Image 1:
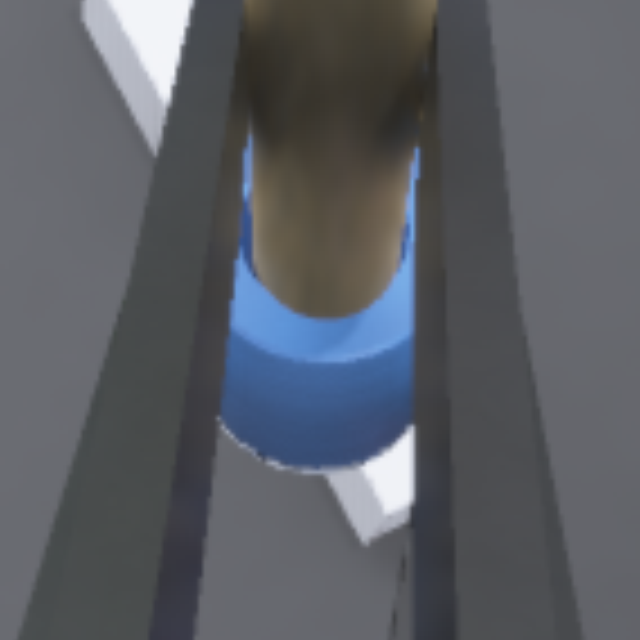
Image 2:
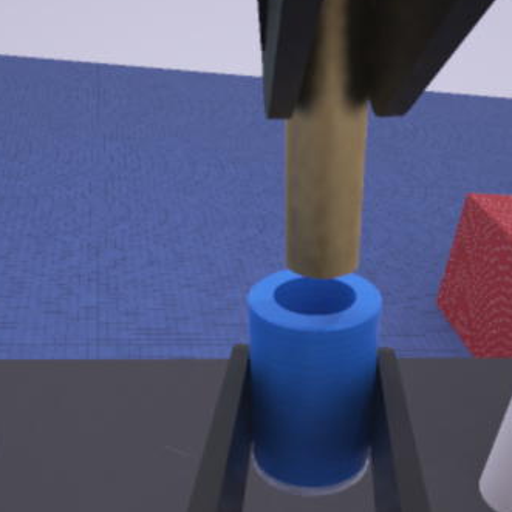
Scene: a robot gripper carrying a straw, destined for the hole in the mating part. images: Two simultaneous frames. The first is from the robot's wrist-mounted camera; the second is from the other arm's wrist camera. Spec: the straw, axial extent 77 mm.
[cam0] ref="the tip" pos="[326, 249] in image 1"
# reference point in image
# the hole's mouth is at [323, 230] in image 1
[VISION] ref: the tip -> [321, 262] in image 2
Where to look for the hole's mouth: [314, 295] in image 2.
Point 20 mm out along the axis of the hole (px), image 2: [318, 170]
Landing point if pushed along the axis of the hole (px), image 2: [320, 308]
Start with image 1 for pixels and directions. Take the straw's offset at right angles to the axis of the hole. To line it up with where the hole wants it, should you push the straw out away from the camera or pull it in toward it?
Push out
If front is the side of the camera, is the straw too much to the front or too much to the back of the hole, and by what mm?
Too much to the front, 4.5 mm.
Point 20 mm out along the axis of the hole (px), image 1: [329, 125]
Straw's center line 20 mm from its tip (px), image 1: [332, 140]
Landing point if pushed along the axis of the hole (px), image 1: [324, 285]
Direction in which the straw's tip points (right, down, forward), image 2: [0.00, 0.84, 0.55]
